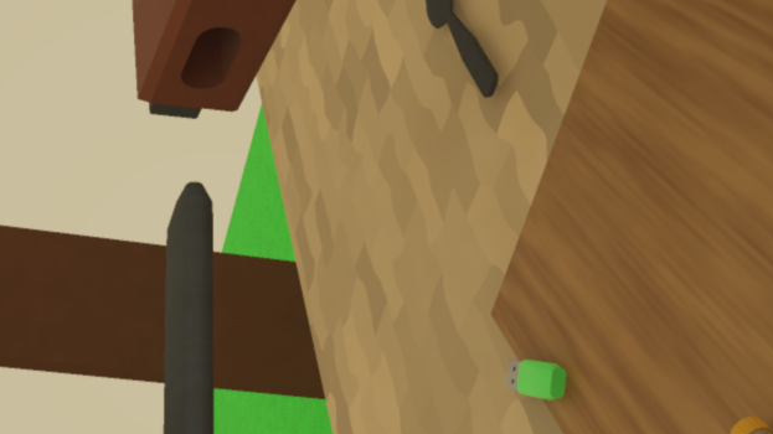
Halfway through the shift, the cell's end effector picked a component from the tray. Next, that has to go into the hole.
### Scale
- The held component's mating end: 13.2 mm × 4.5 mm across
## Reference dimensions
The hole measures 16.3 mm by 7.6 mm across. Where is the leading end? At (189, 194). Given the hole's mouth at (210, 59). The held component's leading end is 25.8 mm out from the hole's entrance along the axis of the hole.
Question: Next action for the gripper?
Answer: Tilt the component's back end 4° right, pivoting on its leading end. Move the component 5.1 mm right and 1.2 mm farther from the camera. Then guide it straight in.

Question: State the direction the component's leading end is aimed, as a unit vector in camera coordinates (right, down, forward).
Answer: [0.00, -0.90, 0.43]

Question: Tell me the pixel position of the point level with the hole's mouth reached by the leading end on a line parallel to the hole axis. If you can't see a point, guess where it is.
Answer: (179, 57)

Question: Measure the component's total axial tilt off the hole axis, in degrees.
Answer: 4°
